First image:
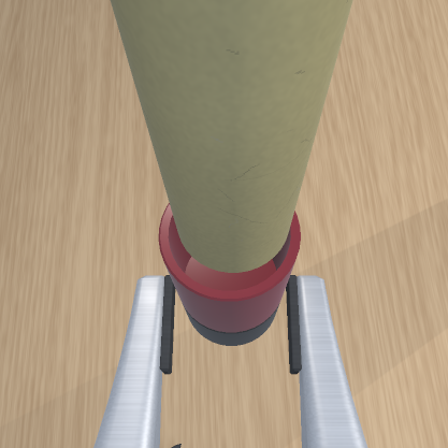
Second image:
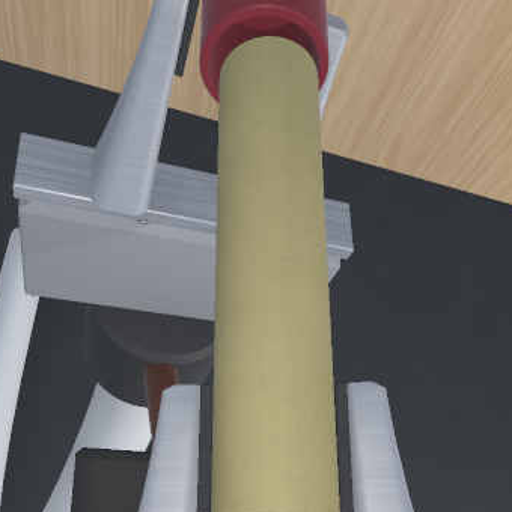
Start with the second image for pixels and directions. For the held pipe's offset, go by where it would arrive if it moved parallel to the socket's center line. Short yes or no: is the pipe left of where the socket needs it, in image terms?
No

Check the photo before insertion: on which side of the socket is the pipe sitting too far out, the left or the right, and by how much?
The right, 1 mm
